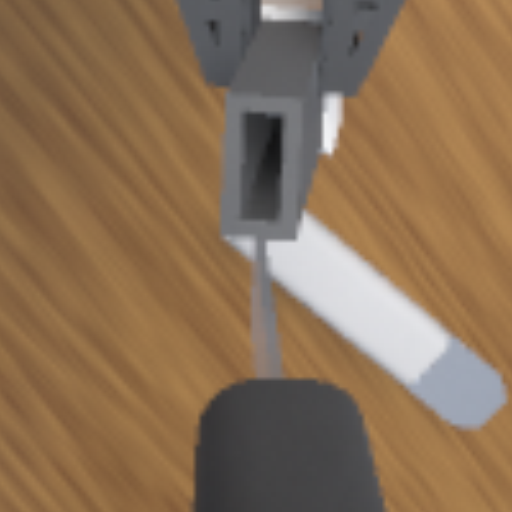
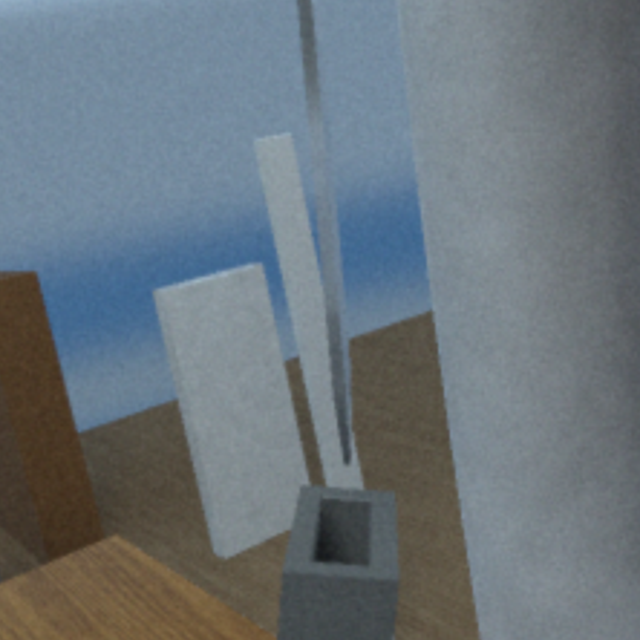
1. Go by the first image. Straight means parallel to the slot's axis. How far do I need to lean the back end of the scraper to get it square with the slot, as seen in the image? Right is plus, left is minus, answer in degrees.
-7.3°

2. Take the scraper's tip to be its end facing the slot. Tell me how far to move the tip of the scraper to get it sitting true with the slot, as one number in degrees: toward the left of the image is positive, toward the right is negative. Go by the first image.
-7.3°

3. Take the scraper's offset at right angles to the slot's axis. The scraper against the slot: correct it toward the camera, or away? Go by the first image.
toward the camera

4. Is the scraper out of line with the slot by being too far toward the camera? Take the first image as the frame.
No

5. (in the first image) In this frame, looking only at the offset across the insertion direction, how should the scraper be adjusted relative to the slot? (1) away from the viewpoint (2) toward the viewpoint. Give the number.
2

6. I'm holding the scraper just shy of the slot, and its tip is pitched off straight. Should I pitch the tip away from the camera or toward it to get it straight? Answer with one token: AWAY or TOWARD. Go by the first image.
TOWARD

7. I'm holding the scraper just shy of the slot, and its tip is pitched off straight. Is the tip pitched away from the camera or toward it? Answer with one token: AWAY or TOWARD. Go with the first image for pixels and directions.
AWAY
